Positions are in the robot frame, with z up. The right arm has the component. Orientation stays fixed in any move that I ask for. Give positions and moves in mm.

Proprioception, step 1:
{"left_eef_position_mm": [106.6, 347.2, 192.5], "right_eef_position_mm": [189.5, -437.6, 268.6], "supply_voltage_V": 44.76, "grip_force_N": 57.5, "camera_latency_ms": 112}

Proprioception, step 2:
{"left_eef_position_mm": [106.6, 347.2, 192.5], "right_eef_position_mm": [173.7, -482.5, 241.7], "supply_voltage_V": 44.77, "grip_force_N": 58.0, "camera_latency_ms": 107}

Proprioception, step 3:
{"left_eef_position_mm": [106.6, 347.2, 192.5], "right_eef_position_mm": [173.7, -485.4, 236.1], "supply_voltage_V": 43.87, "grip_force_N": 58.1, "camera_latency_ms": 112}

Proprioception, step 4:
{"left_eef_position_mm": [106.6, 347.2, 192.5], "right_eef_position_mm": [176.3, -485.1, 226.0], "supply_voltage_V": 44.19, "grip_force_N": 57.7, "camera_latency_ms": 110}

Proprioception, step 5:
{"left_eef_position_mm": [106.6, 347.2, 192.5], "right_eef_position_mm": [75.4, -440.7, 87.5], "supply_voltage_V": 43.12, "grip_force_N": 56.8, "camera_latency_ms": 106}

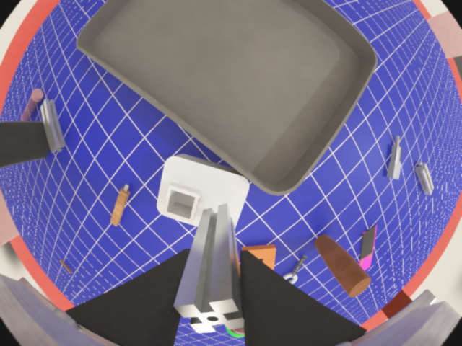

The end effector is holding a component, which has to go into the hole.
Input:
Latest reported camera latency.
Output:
106 ms
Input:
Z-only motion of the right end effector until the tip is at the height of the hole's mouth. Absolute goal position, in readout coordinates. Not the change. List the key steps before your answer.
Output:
Now at [75.4, -440.7, 87.5]
Move by [0.0, 0.0, -5.8]
x: 75.4 + 0.0 = 75.4
y: -440.7 + 0.0 = -440.7
z: 87.5 - 5.8 = 81.7
=> [75.4, -440.7, 81.7]
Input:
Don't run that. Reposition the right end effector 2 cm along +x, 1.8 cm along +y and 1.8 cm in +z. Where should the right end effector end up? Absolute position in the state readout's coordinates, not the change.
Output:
[95.4, -422.7, 105.5]
